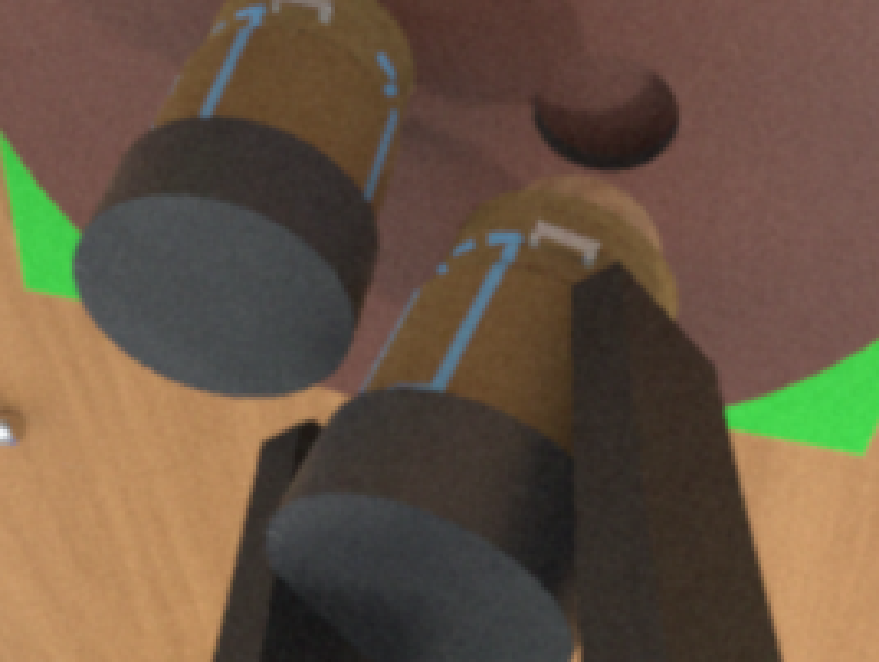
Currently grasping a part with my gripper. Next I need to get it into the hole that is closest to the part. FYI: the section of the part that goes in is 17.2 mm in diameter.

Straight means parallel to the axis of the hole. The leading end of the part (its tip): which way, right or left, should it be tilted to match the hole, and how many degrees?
Left, 11°
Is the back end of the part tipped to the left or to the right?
left
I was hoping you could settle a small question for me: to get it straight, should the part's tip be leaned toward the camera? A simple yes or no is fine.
No
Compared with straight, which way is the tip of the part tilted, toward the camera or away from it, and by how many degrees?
Toward the camera, 2°
